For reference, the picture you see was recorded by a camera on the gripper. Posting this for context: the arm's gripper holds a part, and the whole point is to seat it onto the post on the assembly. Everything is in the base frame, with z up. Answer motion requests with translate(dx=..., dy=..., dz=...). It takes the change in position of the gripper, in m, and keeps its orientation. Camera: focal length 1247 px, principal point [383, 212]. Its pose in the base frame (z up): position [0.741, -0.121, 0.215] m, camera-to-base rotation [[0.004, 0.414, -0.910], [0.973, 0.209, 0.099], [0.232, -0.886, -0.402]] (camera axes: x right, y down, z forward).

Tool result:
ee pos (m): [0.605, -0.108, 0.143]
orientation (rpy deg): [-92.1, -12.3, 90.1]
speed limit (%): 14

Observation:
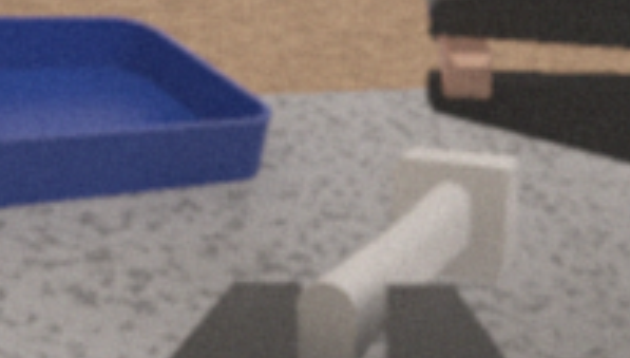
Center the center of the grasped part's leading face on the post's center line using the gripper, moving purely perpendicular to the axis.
translate(dx=0.000, dy=0.004, dz=0.005)
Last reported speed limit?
14%
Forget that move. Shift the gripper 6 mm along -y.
translate(dx=0.000, dy=-0.006, dz=0.000)
